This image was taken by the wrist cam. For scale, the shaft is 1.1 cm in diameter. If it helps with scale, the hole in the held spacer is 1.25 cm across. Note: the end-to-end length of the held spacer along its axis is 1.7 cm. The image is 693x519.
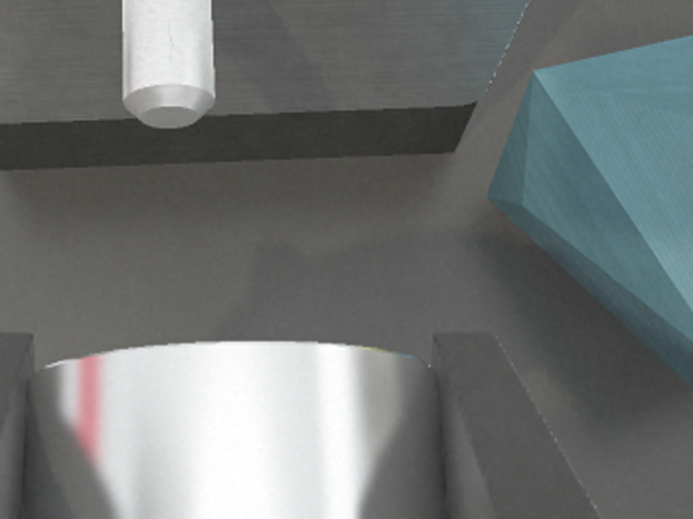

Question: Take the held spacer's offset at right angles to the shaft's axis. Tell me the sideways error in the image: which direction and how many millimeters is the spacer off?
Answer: Right, 5.8 mm
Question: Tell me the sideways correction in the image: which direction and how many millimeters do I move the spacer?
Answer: Left, 5.8 mm
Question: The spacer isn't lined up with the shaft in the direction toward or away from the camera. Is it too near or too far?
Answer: Too near
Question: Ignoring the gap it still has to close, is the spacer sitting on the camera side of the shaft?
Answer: Yes
